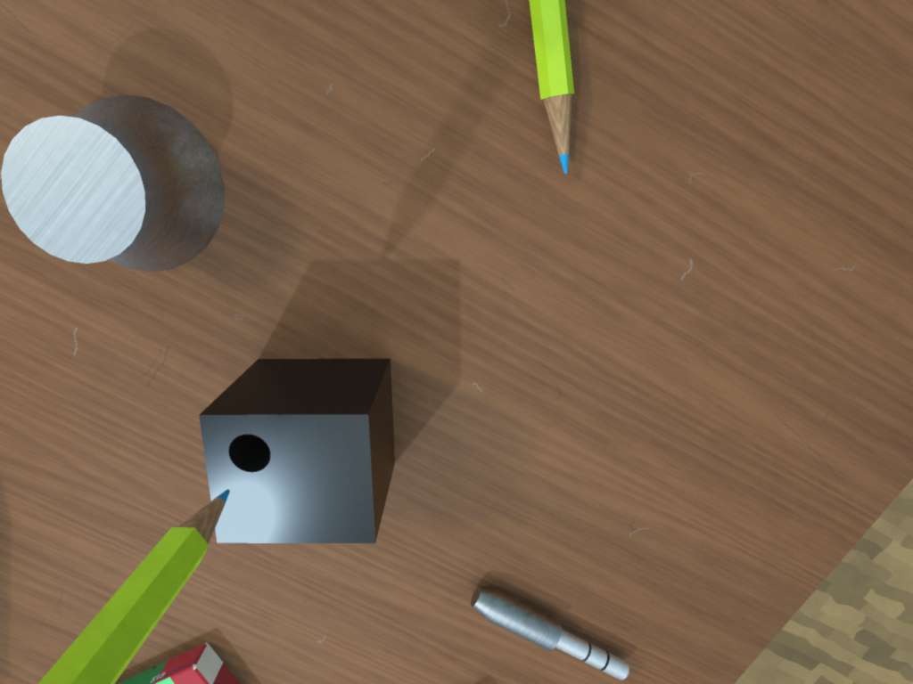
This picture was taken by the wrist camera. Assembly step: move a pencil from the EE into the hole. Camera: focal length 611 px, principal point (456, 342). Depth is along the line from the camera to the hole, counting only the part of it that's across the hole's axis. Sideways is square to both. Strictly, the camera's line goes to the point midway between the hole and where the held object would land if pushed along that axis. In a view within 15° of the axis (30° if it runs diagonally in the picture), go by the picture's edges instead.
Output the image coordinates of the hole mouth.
(249, 453)
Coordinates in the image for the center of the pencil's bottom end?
(228, 491)
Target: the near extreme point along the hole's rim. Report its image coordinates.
(260, 438)
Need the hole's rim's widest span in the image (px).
43 px
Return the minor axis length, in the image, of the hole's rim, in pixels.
37 px
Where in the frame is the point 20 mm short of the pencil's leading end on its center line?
(185, 545)
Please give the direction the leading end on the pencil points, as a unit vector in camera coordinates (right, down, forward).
[0.04, -0.28, 0.96]
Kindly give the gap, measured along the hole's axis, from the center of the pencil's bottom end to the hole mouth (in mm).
16.3 mm
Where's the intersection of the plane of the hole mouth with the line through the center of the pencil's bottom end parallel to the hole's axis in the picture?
(252, 456)
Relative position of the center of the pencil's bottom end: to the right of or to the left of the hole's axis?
right
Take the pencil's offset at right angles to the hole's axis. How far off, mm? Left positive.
-1.1 mm
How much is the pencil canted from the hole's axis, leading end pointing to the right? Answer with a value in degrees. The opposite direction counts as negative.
1
